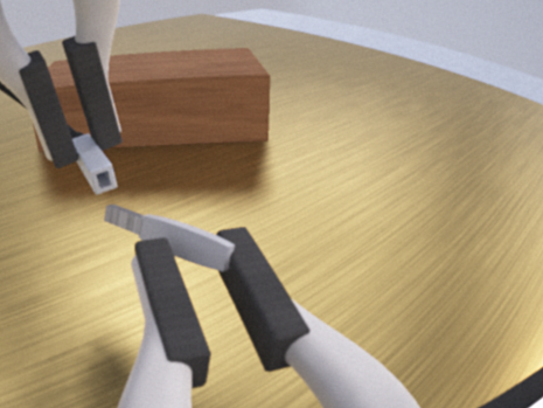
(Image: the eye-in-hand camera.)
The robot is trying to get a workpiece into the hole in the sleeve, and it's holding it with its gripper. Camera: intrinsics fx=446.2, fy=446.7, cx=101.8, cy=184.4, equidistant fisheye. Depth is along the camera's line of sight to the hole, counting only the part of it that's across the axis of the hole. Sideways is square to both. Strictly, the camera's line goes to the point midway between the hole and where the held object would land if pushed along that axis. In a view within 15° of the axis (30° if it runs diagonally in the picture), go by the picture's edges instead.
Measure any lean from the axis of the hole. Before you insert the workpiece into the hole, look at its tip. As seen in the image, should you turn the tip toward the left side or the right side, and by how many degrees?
The right side, 28.2 degrees
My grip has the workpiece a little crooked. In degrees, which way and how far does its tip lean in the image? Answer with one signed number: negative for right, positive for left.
28.2°
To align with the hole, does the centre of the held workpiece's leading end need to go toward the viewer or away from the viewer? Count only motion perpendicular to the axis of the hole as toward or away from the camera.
Toward
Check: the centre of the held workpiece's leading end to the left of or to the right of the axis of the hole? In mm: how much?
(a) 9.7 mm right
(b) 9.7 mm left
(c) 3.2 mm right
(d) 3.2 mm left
d
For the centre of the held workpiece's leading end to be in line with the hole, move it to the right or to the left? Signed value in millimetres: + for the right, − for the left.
3.2
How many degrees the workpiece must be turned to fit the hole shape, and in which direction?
28.9° counterclockwise
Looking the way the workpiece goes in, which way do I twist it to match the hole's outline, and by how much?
Counterclockwise, 28.9°
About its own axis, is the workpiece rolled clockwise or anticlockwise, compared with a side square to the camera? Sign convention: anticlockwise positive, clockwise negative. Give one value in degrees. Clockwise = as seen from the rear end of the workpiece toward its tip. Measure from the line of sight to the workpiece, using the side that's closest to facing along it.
19.4
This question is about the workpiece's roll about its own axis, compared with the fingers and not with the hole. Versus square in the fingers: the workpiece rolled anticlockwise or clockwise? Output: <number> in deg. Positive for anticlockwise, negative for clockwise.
-17.6
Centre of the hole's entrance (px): (104, 180)
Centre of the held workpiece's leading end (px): (108, 212)
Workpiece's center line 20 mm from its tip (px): (178, 239)
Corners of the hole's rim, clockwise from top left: (96, 174), (107, 170), (111, 185), (100, 189)
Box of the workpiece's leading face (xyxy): [103, 204, 113, 221]
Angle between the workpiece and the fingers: 40.1 deg
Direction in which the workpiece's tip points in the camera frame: [-0.71, -0.24, 0.66]
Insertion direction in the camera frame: [-0.28, -0.43, 0.86]
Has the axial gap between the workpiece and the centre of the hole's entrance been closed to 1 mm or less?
No
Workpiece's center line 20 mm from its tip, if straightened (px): (137, 261)
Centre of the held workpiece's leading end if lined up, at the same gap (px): (117, 200)
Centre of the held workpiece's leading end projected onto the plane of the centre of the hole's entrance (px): (96, 191)
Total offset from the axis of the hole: 3.6 mm
